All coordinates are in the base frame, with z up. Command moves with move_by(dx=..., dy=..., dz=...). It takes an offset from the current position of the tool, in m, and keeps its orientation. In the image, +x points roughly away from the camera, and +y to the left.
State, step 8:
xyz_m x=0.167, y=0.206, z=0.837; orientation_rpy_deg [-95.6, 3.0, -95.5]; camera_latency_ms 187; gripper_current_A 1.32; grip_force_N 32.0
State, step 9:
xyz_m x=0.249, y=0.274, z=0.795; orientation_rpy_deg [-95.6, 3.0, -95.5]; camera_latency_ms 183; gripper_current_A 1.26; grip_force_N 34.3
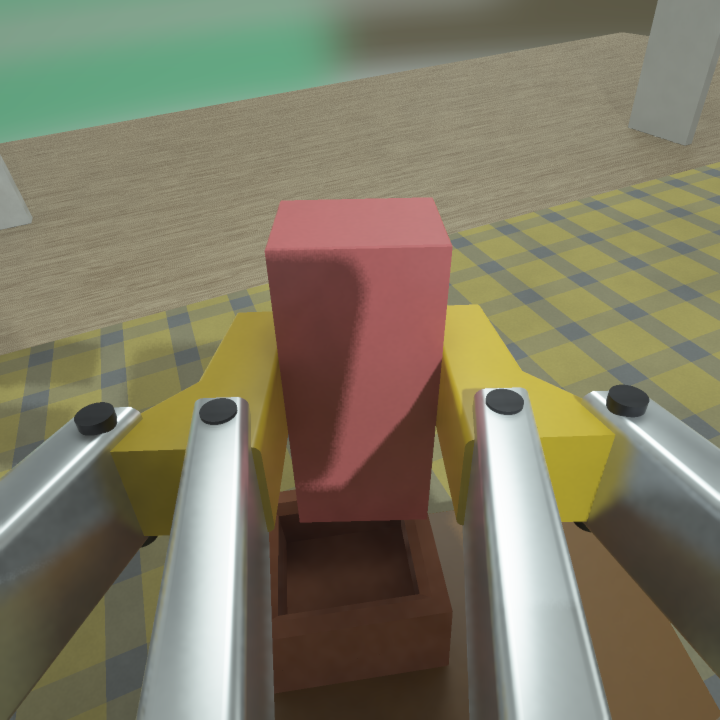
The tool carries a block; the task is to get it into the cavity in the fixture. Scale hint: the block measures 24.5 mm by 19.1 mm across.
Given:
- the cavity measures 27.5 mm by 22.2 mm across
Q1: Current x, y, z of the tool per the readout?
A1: x=0.249, y=0.274, z=0.795
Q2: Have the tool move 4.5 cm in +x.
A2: move_by(dx=0.045, dy=0.000, dz=0.000)
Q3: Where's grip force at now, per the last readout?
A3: 34.3 N
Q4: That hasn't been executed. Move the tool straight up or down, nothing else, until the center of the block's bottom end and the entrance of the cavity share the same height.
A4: move_by(dx=0.000, dy=0.000, dz=-0.009)
